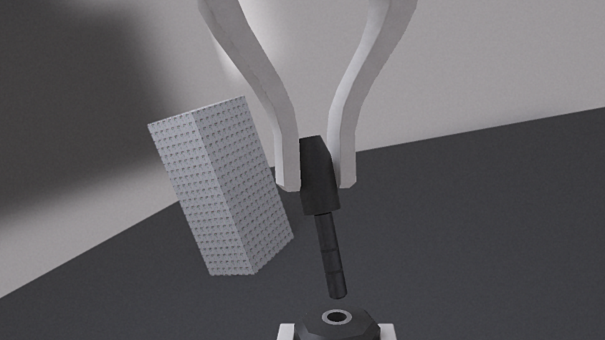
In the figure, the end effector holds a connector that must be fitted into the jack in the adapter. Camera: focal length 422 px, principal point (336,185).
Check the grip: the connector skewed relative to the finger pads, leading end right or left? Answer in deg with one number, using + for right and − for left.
+8
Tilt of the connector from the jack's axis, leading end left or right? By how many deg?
11 degrees right
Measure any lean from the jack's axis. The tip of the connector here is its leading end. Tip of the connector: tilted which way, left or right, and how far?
11° to the right
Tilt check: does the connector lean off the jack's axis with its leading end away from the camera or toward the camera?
Toward
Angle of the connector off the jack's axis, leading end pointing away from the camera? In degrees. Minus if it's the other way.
-8
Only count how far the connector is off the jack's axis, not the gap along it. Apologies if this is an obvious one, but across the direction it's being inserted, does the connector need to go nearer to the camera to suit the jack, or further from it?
nearer
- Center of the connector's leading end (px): (338,297)
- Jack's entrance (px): (336,316)
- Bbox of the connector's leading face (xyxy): [332, 294, 345, 299]
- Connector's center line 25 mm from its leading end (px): (325,225)
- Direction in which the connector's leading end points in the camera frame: [0.19, 0.98, 0.06]
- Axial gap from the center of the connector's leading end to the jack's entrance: 0.006 m
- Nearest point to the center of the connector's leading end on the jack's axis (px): (336,300)
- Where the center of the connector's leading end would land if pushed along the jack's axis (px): (338,313)
